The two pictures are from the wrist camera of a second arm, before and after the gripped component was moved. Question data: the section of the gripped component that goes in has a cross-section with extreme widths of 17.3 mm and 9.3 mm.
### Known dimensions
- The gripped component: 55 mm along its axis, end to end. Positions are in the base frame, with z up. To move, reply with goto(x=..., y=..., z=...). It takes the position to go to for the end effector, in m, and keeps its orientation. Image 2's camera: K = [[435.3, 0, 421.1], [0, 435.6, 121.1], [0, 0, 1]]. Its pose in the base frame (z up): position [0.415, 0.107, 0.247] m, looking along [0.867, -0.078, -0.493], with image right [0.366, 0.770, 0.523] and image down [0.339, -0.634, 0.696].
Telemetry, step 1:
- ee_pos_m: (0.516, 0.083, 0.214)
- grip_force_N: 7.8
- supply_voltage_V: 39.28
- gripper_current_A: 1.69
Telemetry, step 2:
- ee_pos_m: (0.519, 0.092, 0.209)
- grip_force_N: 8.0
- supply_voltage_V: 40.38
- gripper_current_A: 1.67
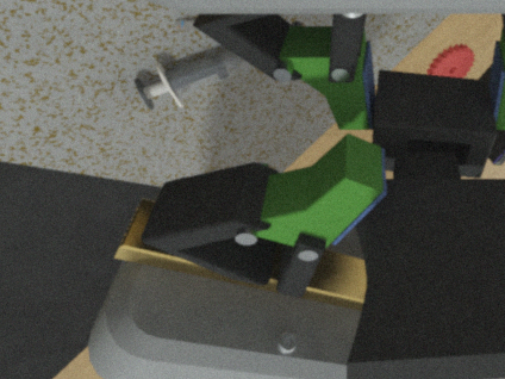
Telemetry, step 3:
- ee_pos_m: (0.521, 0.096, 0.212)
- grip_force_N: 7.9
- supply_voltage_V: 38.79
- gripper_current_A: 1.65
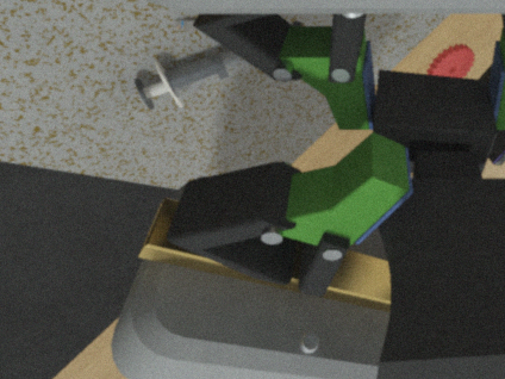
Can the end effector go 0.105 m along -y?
goto(x=0.521, y=-0.009, z=0.212)

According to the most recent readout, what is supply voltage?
38.79 V
